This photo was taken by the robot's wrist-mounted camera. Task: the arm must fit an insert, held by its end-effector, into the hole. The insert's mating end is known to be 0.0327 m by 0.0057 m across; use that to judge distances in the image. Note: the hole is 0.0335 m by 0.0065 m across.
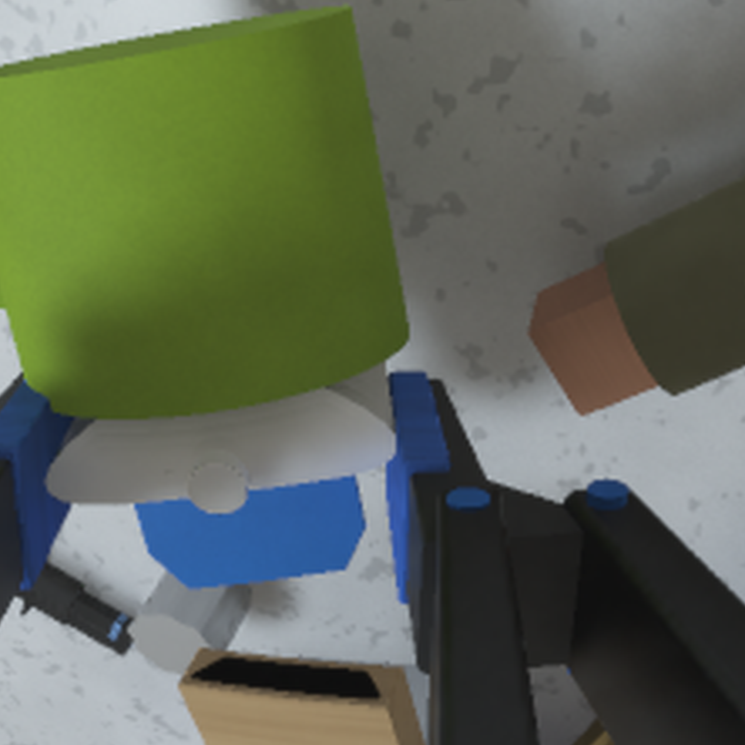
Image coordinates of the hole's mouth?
(287, 677)
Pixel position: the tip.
(267, 573)
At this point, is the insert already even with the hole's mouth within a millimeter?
No
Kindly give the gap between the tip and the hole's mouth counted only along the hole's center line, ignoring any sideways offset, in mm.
23.8 mm
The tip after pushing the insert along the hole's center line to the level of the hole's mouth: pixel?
(302, 672)
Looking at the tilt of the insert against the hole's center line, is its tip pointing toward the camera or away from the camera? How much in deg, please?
Toward, 6°
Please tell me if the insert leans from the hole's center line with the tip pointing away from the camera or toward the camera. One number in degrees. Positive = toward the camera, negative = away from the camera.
6
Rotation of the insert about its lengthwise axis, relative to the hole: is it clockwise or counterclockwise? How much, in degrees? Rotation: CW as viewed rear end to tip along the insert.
Counterclockwise, 20°
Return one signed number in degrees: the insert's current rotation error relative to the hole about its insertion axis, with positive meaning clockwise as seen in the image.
-20
